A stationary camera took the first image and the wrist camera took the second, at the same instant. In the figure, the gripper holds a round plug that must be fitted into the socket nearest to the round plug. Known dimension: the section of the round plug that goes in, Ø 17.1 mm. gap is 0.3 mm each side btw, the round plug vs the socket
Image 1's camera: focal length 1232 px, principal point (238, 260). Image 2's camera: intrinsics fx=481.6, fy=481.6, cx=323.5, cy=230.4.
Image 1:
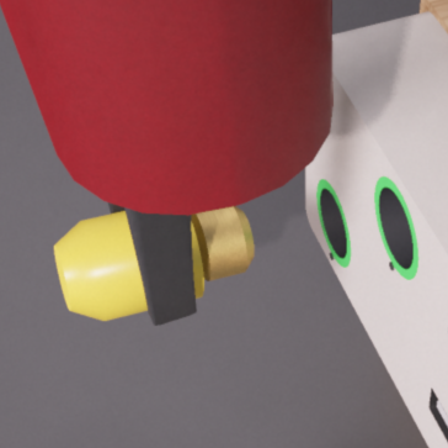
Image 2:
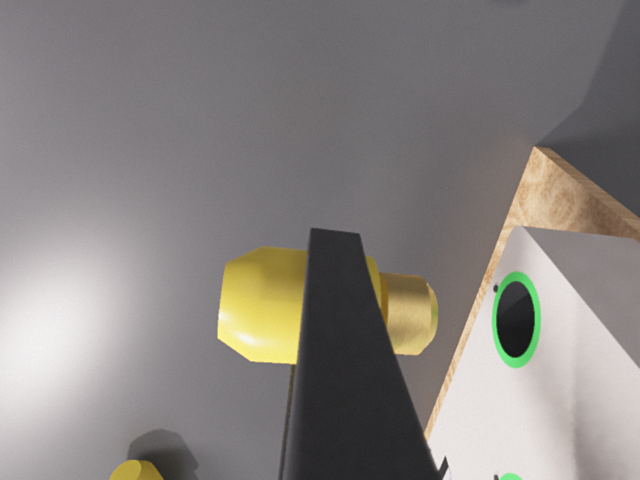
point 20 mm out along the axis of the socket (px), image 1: (255, 245)
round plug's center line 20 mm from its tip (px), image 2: (337, 308)
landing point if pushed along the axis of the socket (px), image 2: (521, 324)
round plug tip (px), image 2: (427, 315)
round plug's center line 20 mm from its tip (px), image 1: (164, 254)
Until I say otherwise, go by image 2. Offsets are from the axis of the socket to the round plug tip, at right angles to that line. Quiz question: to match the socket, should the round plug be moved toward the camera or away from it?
Away from it
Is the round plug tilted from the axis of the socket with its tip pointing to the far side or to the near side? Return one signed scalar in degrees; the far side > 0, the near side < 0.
+2.2
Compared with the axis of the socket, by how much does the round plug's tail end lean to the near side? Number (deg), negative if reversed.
+2.2
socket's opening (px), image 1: (333, 223)
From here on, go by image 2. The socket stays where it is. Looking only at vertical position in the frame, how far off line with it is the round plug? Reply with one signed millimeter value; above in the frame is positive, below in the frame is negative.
-1 mm
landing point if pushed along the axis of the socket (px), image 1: (332, 211)
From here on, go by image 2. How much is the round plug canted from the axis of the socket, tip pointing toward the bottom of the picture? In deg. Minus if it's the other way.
-0.9
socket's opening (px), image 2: (514, 319)
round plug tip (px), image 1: (246, 234)
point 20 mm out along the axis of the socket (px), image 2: (430, 311)
